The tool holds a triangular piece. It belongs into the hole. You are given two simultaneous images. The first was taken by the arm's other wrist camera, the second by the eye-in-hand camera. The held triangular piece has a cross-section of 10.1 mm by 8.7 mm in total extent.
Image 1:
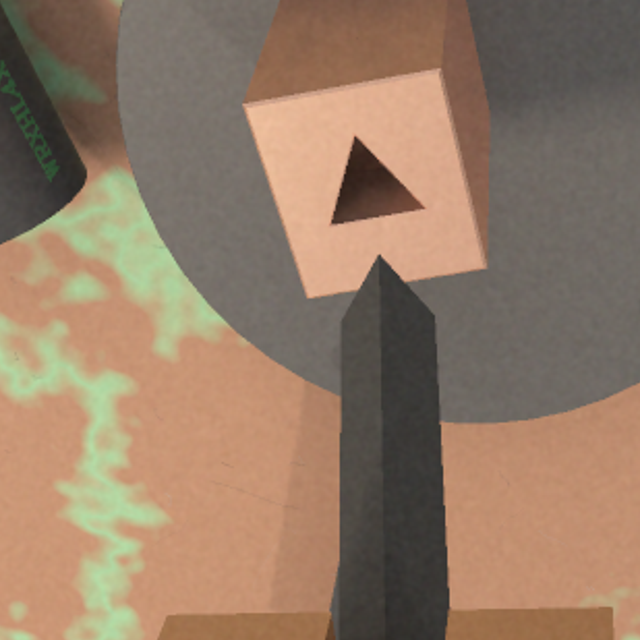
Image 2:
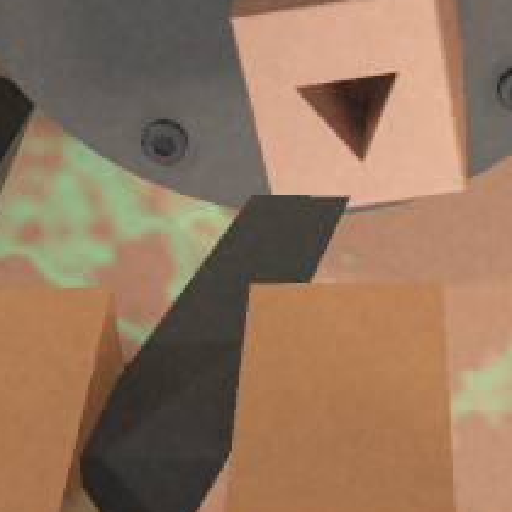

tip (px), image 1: [385, 297]
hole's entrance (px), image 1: [370, 191]
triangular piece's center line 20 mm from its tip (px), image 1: [387, 435]
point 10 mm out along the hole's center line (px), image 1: [364, 228]
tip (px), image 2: [302, 223]
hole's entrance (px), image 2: [351, 108]
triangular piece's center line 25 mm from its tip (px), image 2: [263, 292]
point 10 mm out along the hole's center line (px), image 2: [346, 142]
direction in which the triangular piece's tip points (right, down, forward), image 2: [0.07, -0.28, 0.96]
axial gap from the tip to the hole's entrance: 28.2 mm
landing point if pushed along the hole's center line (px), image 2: [319, 117]
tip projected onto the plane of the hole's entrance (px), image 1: [399, 182]
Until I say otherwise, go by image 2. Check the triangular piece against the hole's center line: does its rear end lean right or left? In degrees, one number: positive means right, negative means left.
-5
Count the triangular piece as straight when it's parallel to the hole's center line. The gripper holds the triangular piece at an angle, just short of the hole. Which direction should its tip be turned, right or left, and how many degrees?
Left, 5 degrees
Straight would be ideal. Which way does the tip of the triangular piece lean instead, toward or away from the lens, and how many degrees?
Away from the lens, 12°
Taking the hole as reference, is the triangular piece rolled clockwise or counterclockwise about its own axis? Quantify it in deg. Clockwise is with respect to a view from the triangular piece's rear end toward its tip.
9° clockwise
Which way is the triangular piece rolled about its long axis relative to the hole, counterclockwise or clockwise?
clockwise
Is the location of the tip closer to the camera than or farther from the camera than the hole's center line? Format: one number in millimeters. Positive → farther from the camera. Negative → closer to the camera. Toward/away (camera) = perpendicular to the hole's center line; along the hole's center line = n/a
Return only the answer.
1.6
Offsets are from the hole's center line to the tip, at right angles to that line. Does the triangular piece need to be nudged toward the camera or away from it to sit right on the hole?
Toward it
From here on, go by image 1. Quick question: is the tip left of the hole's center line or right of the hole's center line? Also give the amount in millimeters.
3.3 mm right
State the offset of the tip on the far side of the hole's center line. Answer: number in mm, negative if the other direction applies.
-1.9
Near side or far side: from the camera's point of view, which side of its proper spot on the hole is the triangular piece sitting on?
Near side
